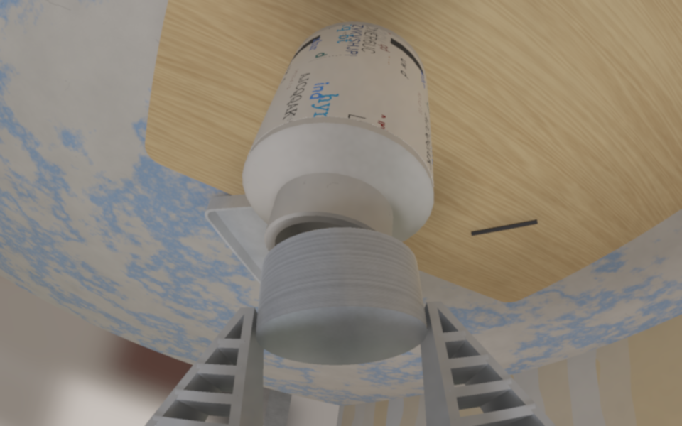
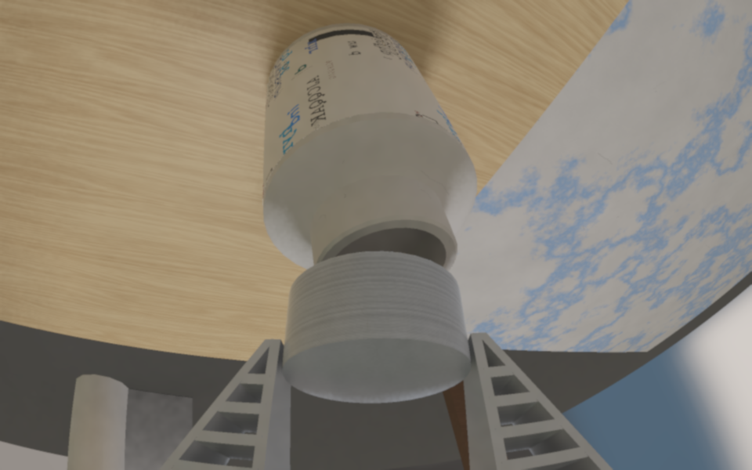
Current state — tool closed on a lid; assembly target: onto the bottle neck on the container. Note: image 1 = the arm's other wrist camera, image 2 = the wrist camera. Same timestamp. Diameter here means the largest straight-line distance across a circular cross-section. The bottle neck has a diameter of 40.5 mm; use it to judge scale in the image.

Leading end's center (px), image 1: (339, 273)
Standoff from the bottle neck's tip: 8.1 mm
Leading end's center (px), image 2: (374, 301)
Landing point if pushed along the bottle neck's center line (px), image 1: (343, 250)

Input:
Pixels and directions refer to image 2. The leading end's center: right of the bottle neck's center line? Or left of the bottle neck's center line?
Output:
Left

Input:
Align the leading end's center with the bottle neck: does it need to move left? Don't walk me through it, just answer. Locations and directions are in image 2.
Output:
No
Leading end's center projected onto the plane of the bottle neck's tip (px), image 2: (369, 277)
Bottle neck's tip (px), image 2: (388, 268)
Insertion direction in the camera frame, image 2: [-0.19, -0.74, 0.64]
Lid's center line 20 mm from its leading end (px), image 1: (341, 336)

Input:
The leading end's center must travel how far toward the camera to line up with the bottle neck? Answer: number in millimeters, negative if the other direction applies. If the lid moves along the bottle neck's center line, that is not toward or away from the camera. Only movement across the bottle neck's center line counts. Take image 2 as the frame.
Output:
2.1

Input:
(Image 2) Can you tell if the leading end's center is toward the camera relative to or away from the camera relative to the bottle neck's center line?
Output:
Away
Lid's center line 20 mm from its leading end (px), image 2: (376, 371)

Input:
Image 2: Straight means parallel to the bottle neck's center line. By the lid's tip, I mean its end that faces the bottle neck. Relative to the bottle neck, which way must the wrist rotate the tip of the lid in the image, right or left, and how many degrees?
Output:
Left, 9.2 degrees

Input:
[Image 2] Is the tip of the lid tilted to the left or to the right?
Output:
The tip is tilted to the right.
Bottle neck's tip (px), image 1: (326, 253)
